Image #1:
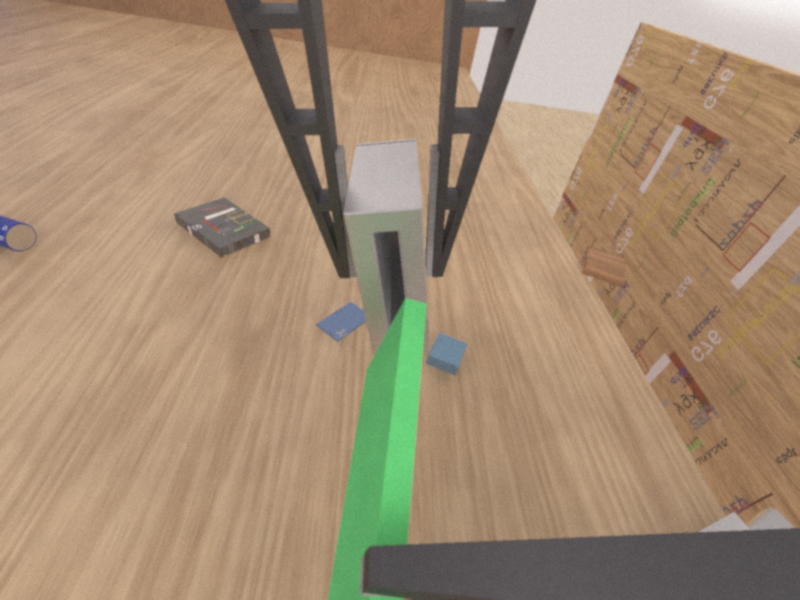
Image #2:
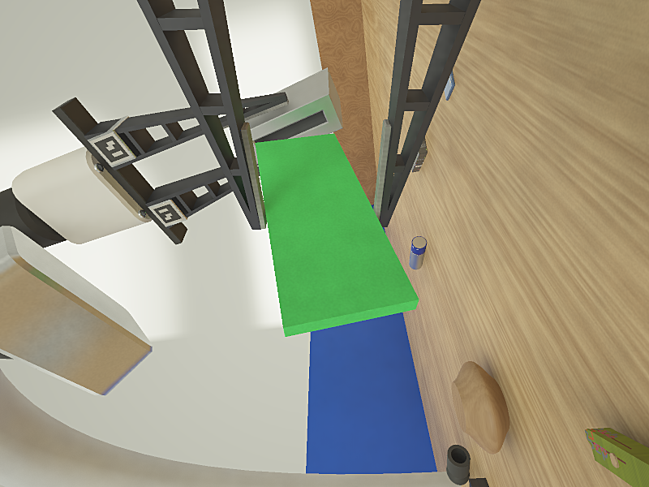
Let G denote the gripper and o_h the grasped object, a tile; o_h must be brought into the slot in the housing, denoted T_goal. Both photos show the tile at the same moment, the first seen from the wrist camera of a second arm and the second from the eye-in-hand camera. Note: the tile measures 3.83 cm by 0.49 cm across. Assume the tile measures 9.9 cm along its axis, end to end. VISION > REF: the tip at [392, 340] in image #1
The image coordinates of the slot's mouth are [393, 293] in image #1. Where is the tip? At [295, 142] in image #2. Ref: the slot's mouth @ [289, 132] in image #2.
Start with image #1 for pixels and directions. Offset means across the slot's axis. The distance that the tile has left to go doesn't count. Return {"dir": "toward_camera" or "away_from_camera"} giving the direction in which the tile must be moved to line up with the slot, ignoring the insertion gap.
{"dir": "toward_camera"}

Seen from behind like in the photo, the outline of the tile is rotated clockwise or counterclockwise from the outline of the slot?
clockwise

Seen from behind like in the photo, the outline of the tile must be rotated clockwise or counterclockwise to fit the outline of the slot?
counterclockwise

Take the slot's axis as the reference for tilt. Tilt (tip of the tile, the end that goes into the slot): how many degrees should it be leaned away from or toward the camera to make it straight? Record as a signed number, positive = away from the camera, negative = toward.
11°

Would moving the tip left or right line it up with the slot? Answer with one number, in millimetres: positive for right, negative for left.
0

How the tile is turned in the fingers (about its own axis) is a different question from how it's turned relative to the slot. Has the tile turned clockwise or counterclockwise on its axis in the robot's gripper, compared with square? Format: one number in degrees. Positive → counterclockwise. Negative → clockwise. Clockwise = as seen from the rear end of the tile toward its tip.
0
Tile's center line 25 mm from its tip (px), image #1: [379, 437]
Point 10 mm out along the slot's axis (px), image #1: [393, 319]
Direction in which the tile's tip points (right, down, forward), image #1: [0.10, -0.80, 0.59]
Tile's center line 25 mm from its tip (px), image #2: [305, 171]
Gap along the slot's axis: 14 mm
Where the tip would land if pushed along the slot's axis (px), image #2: [297, 130]
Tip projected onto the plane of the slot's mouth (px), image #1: [392, 304]
